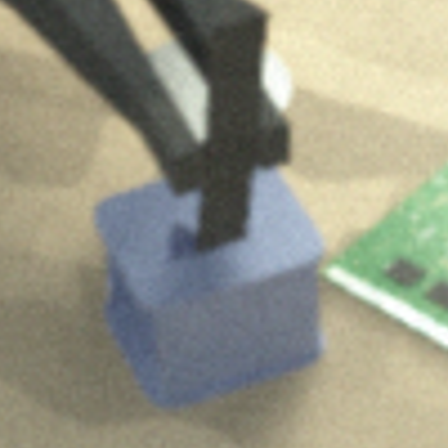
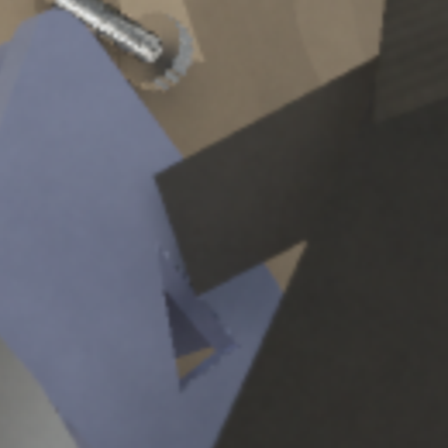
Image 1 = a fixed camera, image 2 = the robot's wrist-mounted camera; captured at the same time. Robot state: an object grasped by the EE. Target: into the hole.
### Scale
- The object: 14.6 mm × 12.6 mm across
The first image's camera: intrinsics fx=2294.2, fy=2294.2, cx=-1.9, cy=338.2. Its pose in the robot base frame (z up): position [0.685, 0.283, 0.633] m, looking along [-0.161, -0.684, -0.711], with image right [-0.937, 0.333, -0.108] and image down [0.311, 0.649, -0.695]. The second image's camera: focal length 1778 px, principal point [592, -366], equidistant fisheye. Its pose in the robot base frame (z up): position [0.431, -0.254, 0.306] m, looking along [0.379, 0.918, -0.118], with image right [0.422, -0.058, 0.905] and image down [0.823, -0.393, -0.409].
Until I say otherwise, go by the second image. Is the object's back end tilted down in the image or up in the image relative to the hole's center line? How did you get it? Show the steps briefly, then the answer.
Leading end at [192, 248]
10 mm back along its center line: [276, 204]
If it were straight, that would be at [277, 217]
The difference has a component of 13.0 px up in the image
At about 9.98 px/mm, that's 13.0 / 9.98 = 1.3 mm
Its back end leans asin(1.3 / 10) = 7° that way, so its leading end points down in the image
=> up
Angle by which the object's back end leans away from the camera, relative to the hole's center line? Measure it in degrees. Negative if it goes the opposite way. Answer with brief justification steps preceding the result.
Leading end at [192, 248]
10 mm back along its center line: [276, 204]
If it were straight, that would be at [277, 217]
The difference has a component of 6.3 px away from the camera
At about 3.97 px/mm, that's 6.3 / 3.97 = 1.6 mm
Its back end leans asin(1.6 / 10) = 9° that way, so its leading end points toward the camera
=> 9
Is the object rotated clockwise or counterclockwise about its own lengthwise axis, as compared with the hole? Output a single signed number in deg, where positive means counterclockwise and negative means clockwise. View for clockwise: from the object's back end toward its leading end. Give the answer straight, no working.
-1
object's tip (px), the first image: [215, 235]
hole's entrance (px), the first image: [187, 243]
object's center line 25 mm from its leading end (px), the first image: [220, 176]
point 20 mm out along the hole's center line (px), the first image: [183, 185]
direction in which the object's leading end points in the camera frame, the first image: [0.03, 0.55, 0.84]
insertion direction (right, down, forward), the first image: [0.11, 0.69, 0.71]
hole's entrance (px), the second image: [193, 324]
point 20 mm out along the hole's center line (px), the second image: [364, 266]
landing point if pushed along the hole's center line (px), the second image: [164, 258]
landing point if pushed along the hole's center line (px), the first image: [215, 244]
